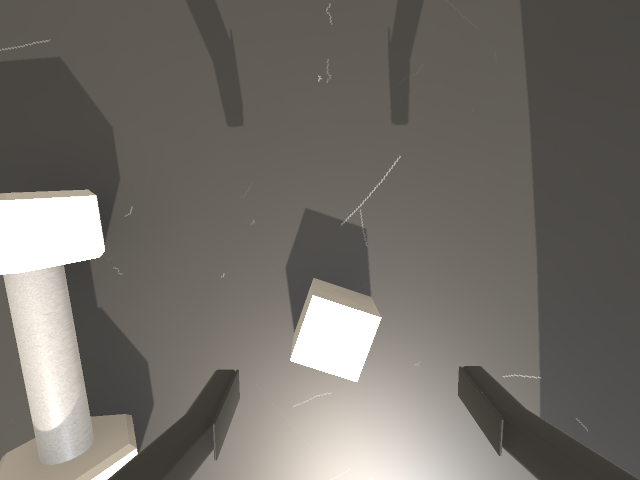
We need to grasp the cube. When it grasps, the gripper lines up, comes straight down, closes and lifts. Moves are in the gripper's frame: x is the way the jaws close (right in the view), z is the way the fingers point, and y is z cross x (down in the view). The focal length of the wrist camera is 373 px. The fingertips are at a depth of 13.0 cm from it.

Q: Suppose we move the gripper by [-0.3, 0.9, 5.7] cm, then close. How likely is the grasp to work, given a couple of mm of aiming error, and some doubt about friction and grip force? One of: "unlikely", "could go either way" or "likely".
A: could go either way

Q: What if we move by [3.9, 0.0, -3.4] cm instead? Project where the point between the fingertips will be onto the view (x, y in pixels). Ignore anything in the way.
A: [512, 448]

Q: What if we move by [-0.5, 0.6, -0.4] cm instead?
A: [333, 403]

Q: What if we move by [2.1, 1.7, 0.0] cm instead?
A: [408, 427]

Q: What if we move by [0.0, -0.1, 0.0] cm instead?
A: [348, 378]

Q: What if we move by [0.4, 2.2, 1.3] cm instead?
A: [357, 416]

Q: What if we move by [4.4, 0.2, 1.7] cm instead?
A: [457, 363]
